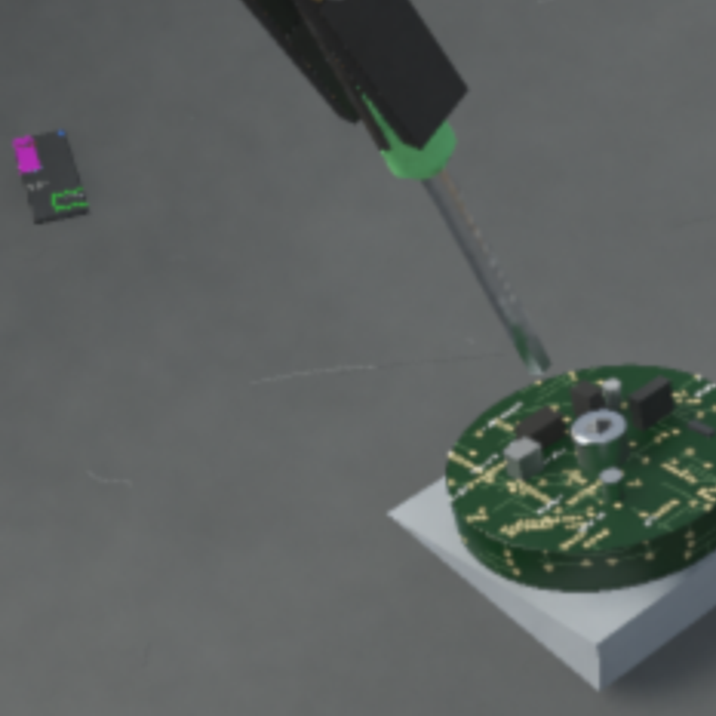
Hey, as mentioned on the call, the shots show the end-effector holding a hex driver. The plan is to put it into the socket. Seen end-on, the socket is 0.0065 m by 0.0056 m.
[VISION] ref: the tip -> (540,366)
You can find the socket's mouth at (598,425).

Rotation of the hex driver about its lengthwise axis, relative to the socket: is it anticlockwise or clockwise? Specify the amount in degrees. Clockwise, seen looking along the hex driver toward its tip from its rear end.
Hard to tell from this view: somewhere between 34.0 deg clockwise and 13.0 deg anticlockwise. A closer look or another angle would help.
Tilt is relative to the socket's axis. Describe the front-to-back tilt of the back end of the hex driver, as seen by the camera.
Leaning toward the camera
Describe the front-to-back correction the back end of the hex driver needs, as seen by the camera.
Leaning away from the camera
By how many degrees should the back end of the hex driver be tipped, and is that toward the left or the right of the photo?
13.6°, toward the right.
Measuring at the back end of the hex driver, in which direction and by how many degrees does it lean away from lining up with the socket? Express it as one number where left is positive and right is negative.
+13.6°
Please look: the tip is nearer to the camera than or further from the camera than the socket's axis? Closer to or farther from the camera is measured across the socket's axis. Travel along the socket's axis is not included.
Further
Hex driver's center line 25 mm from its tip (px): (495,284)
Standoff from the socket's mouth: 13.3 mm
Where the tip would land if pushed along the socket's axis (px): (550,417)
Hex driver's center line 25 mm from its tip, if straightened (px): (520,264)
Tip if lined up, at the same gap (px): (589,374)
